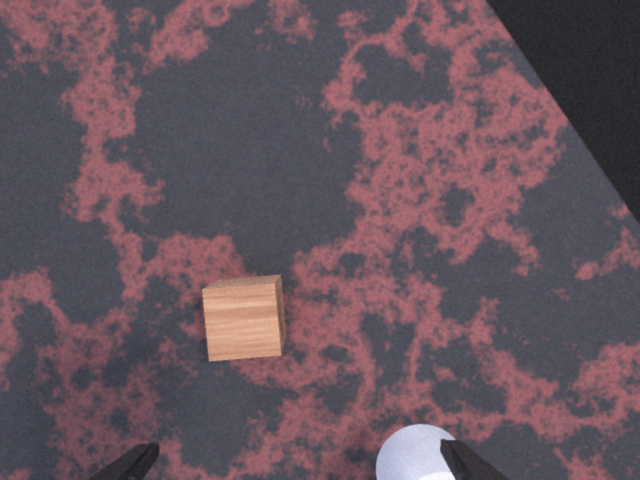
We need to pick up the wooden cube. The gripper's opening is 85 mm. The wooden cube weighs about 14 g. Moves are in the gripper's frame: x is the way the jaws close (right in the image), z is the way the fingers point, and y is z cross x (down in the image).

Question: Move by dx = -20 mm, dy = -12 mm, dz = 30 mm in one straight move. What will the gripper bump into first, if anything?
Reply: Nothing

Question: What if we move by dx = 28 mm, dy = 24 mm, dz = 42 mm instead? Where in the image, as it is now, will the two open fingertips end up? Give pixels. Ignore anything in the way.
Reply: (267, 452) and (479, 449)

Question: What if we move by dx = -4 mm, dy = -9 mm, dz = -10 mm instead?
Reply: (132, 434) and (435, 431)
